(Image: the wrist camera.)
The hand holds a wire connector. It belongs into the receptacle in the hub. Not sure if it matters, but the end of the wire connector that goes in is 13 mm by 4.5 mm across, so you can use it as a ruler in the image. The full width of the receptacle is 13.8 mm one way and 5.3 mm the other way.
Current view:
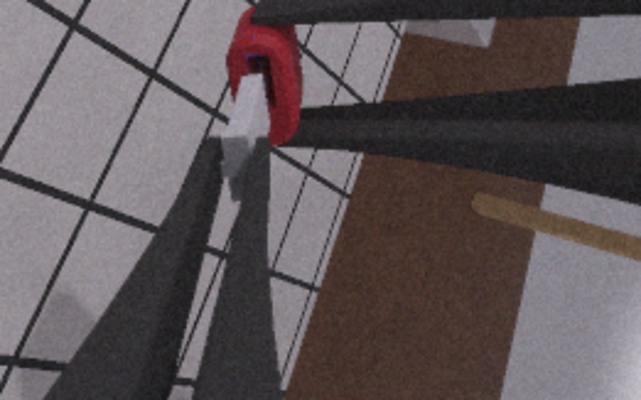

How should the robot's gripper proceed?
It's lined up and straight, so push it straight in.

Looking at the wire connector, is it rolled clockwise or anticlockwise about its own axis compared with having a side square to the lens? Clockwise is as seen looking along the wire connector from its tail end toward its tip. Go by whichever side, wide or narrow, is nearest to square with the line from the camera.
anticlockwise

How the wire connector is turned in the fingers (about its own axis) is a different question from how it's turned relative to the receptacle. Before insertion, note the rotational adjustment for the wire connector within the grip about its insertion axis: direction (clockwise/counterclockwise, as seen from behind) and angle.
Clockwise, 8°

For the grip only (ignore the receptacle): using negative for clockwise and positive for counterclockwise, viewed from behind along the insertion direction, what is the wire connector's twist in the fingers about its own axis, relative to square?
8°

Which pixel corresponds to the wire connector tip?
(256, 100)

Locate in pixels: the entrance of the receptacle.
(261, 82)

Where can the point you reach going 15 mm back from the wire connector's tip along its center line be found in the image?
(245, 143)

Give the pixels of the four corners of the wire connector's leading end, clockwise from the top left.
(241, 75), (262, 73), (270, 124), (250, 126)

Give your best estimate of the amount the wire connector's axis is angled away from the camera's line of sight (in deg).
34

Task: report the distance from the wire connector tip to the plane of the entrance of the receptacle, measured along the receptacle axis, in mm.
6.6

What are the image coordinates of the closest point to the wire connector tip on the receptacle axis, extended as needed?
(257, 99)

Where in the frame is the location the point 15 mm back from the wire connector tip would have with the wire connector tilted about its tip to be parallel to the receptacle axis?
(245, 143)

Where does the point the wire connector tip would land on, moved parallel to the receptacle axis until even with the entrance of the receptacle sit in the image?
(260, 83)

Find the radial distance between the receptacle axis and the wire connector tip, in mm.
0.4
